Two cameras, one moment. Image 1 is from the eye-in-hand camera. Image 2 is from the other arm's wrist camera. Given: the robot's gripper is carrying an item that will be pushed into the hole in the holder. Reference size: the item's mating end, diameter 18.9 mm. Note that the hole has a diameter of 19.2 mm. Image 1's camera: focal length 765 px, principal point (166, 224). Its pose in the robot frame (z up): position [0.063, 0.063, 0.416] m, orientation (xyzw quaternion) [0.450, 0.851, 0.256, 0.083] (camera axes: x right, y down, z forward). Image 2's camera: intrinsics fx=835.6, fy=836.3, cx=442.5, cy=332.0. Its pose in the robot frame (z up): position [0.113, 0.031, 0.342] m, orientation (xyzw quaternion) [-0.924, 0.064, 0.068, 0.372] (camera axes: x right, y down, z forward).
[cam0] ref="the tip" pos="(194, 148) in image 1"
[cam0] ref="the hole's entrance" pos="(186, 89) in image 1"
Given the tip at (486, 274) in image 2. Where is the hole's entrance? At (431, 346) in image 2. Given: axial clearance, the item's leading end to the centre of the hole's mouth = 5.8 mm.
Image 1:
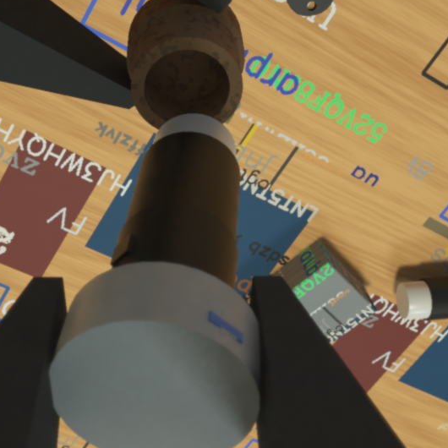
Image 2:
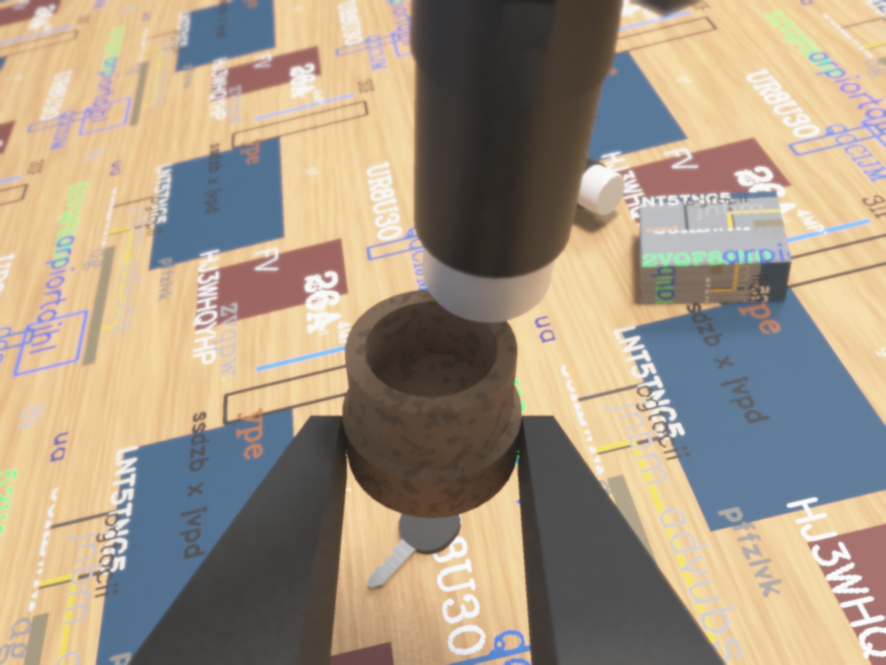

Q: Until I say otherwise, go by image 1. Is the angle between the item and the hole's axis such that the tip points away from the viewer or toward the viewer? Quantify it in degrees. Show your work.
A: If it were straight, the item would be seen about 34° from end-on
It's seen about 31° from end-on
Its back end leans 34 - 31 = 3° toward the viewer, so its tip points away from the viewer
Answer: away, 3°

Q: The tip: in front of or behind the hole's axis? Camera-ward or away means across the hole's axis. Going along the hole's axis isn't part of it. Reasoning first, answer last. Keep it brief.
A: Image 1: tip at (194, 148), hole at (186, 89)
Image 2: tip at (486, 274), hole at (431, 346)
Let g be the gap along the axis, d the offset away from image 1's camera, and s the offset to the right in image 1
s ≈ 1.1 mm
In image 1 it looks 13.4 mm out along the axis: 0.49 g + 0.87 d - 0.01 s = 13.4
In image 2 it looks 10.5 mm out along the axis: 0.7 g + 0.48 d + 0.53 s = 10.5
Solving: g = 5.9 mm, d = 12.1 mm
Answer: behind

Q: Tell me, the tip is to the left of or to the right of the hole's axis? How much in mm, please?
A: right, 1.1 mm

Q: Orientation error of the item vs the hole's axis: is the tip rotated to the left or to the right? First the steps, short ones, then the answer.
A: Tip at (194, 148)
50 mm back along its center line: (170, 294)
If it were straight, that would be at (203, 307)
The difference has a component of 32.2 px to the left
At about 5.68 px/mm, that's 32.2 / 5.68 = 5.7 mm
Its back end leans asin(5.7 / 50) = 7° that way, so its tip points to the right
Answer: right

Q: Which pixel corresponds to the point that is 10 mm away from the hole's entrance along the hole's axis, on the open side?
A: (187, 112)

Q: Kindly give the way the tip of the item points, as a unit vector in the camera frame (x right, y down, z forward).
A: [0.12, -0.59, 0.80]

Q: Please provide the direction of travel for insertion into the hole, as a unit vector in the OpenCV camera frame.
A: [0.00, -0.64, 0.77]

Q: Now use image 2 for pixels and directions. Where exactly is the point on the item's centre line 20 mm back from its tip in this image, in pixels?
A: (497, 170)

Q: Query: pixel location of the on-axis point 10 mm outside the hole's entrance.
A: (430, 295)

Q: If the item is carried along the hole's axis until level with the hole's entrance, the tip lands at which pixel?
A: (484, 303)

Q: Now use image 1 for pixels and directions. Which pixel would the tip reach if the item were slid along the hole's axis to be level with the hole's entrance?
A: (193, 134)

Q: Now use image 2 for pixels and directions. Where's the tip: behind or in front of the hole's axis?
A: behind

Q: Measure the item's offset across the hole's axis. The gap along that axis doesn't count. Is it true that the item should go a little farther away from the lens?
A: No

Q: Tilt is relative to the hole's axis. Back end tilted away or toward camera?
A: toward
